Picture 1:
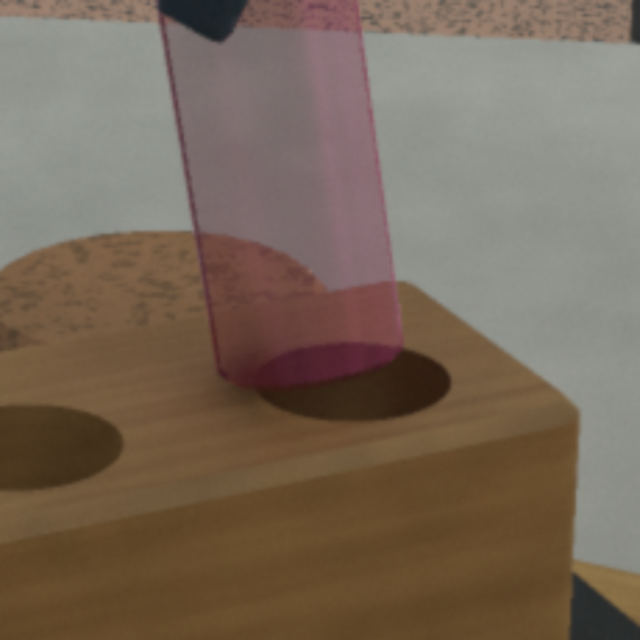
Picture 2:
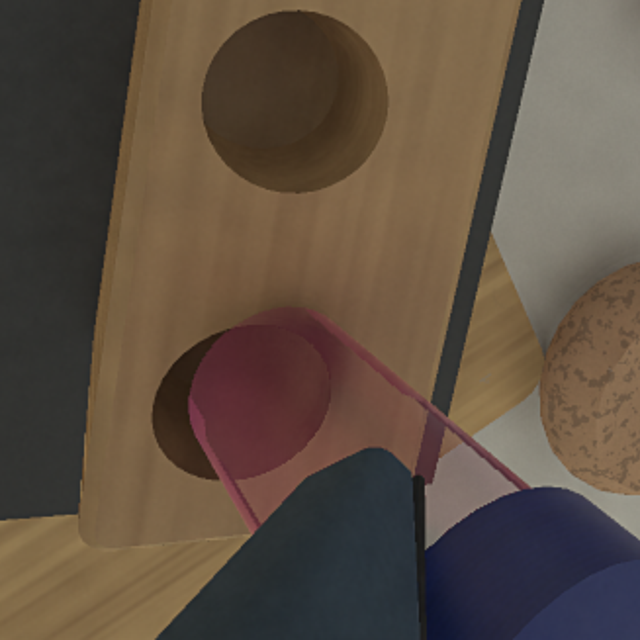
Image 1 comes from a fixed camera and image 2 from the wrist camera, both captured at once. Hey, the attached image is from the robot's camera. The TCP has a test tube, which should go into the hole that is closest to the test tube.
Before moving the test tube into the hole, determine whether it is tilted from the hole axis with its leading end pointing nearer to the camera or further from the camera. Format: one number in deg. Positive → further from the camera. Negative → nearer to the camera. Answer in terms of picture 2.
0
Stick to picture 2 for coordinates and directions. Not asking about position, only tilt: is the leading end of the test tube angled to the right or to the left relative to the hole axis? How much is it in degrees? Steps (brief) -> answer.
Leading end at [273, 383]
30 mm back along its center line: [386, 518]
If it were straight, that would be at [331, 550]
The difference has a component of 63.0 px to the right
At about 11.57 px/mm, that's 63.0 / 11.57 = 5.4 mm
Its rear end leans asin(5.4 / 30) = 10° that way, so its leading end points to the left
Final answer: left, 10°
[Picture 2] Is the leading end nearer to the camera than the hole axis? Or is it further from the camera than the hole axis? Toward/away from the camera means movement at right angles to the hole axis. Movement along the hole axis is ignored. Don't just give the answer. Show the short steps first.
Picture 2: leading end at [273, 383], hole at [245, 404]
Picture 1: leading end at [311, 363], hole at [352, 381]
Let g be the gap along the axis, d the offset away from picture 2's camera, and s the offset to the right in picture 2
s ≈ 3.8 mm
In picture 2 it looks -1.3 mm out along the axis: 0.53 g + 0.85 d - 0.03 s = -1.3
In picture 1 it looks 1.9 mm out along the axis: 0.92 g + 0.3 d + 0.25 s = 1.9
Solving: g = 1.9 mm, d = -2.6 mm
Final answer: nearer
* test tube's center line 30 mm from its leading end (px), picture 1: [270, 89]
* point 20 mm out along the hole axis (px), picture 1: [353, 205]
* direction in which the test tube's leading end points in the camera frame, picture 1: [0.15, 0.89, 0.42]
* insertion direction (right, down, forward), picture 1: [0.01, 0.85, 0.53]
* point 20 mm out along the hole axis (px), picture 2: [273, 505]
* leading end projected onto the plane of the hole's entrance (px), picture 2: [270, 376]
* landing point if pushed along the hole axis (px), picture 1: [311, 379]
